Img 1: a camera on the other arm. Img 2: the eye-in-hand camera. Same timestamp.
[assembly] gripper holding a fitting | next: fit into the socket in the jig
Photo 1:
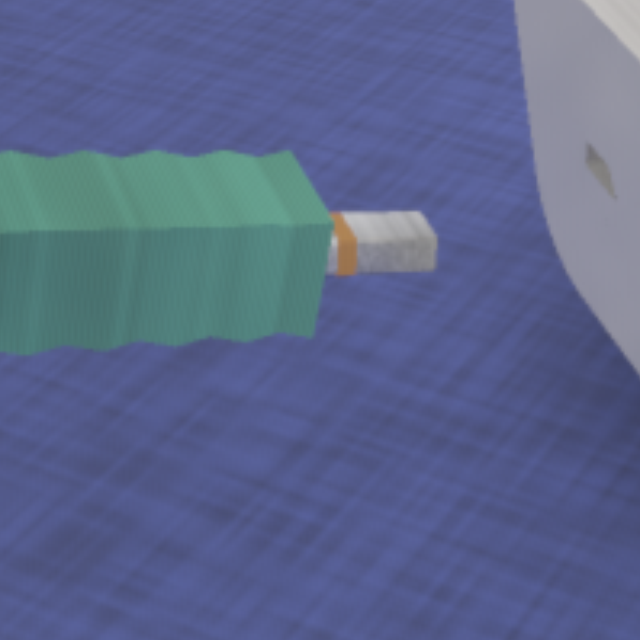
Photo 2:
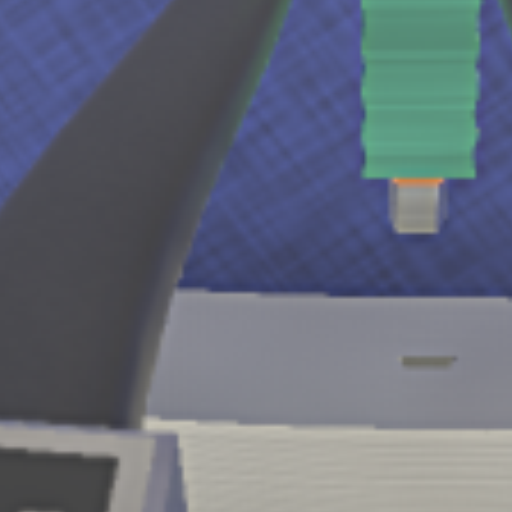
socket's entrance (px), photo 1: (599, 168)
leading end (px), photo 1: (425, 238)
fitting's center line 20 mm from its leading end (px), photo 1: (203, 245)
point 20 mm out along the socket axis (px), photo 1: (397, 232)
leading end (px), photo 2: (417, 226)
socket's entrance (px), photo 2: (426, 362)
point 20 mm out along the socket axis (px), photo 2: (430, 212)
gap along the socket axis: 18 mm
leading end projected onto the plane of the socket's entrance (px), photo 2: (414, 360)
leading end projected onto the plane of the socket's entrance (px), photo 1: (606, 180)
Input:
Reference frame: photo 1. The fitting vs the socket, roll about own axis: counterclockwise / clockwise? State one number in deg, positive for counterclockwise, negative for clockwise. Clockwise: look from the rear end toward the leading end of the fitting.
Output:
0.0
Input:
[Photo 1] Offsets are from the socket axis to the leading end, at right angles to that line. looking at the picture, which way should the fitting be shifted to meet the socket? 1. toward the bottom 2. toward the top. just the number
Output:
2
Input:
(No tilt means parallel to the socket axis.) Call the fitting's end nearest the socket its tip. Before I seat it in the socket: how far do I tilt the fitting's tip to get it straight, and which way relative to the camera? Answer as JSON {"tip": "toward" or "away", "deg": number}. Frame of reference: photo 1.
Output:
{"tip": "toward", "deg": 12.6}
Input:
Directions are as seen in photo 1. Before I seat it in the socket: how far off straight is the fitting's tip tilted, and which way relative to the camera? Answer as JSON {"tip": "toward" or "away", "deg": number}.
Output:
{"tip": "away", "deg": 12.6}
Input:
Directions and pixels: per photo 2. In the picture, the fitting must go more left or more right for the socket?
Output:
More right
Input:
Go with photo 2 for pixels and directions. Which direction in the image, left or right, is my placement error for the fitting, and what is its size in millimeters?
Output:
Left, 2 mm
